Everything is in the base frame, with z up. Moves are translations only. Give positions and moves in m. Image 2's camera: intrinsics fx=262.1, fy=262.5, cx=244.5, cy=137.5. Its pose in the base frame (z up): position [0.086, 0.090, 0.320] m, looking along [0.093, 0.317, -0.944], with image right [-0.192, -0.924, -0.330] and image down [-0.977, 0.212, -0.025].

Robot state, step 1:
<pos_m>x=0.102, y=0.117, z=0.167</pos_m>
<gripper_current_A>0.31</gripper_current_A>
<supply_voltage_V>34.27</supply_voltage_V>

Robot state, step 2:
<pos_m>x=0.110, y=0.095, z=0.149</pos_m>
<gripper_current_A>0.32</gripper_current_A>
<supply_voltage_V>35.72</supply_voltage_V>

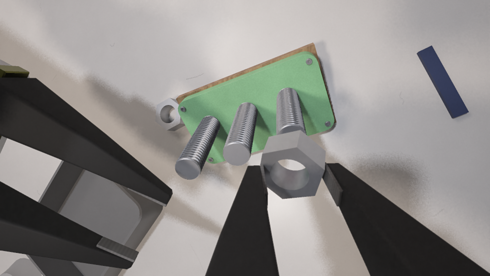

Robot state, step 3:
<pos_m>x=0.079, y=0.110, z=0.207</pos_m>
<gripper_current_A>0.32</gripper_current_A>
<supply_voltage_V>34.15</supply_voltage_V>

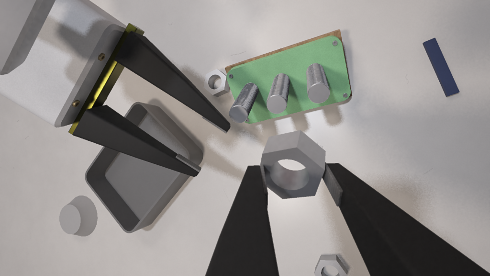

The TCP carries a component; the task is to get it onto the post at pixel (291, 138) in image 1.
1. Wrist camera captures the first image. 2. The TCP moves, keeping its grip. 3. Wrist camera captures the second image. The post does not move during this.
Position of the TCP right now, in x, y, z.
x=0.079, y=0.110, z=0.207
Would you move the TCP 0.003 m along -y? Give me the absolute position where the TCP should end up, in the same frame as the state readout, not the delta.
x=0.079, y=0.107, z=0.207
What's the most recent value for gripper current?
0.32 A
